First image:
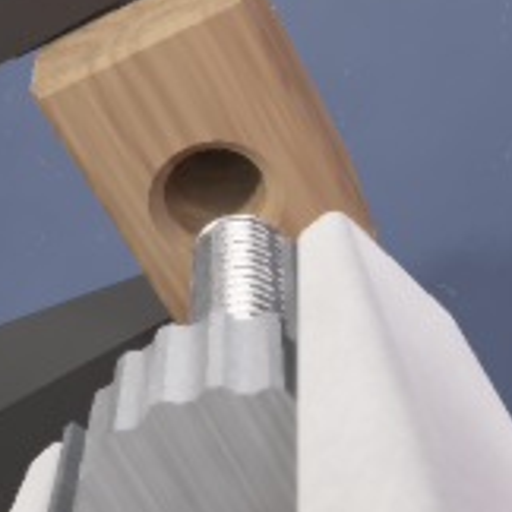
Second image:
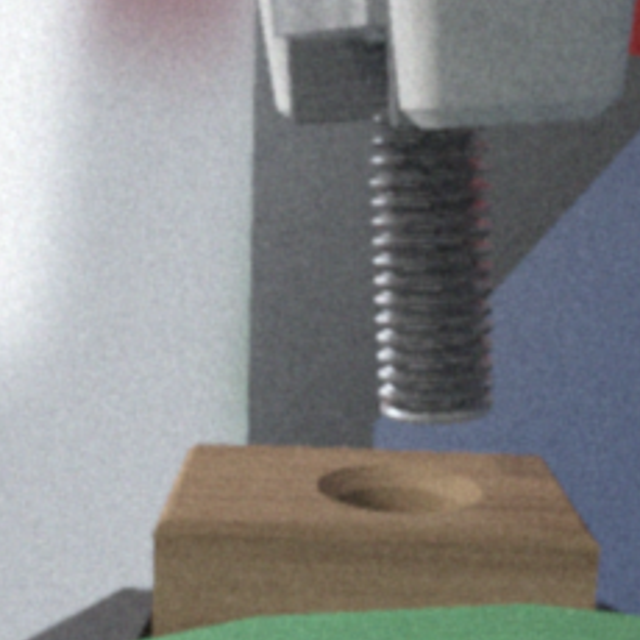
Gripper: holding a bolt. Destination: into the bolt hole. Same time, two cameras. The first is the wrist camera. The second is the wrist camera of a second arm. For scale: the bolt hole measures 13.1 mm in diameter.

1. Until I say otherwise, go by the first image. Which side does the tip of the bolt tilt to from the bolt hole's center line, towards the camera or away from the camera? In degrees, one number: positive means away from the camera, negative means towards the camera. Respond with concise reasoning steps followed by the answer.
If it were straight, the bolt would be seen about 33° from end-on
It's seen about 28° from end-on
Its back end leans 33 - 28 = 5° towards the camera, so its tip points away from the camera
=> +5
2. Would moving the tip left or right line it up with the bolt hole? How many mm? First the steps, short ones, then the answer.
Tip at [240, 255], bolt hole at [216, 201]
Gap along the axis ≈ 8.2 mm
Pushed straight in, it lands at [235, 220]
Its miss has a component of 17.3 px right
Scale that way ≈ 7.91 px/mm
Offset = 17.3 / 7.91 = 2.2 mm
=> Left, 2.2 mm
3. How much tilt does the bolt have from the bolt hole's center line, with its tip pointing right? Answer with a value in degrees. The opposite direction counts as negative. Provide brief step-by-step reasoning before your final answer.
Tip at [240, 255]
30 mm back along its center line: [241, 401]
If it were straight, that would be at [261, 417]
The difference has a component of 18.5 px left
At about 10.14 px/mm, that's 18.5 / 10.14 = 1.8 mm
Its back end leans asin(1.8 / 30) = 3° that way, so its tip points right
=> +3
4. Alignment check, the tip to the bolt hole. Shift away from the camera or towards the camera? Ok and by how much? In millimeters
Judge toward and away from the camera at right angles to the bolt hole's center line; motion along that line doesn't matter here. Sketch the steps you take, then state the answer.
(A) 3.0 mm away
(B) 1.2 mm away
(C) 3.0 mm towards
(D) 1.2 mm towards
The first image: tip at [240, 255], bolt hole at [216, 201]
The second image: tip at [437, 409], bolt hole at [398, 487]
Let g be the gap along the axis, d the offset away from the first image's camera, and s the offset to the right in the first image
s ≈ 2.2 mm
In the first image it looks 6.7 mm out along the axis: 0.5 g + 0.87 d - 0.01 s = 6.7
In the second image it looks 8.2 mm out along the axis: 0.95 g - 0.08 d + 0.29 s = 8.2
Solving: g = 8.2 mm, d = 3.0 mm
=> C
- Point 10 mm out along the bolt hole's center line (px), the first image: [220, 243]
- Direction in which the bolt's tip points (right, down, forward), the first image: [0.00, -0.37, 0.93]
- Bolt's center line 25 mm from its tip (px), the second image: [430, 159]
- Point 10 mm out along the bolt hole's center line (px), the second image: [403, 393]
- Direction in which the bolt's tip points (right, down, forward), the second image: [0.05, 0.95, 0.32]
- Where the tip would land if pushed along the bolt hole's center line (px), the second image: [432, 485]
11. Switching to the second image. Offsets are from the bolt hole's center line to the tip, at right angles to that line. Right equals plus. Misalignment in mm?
3.5 mm
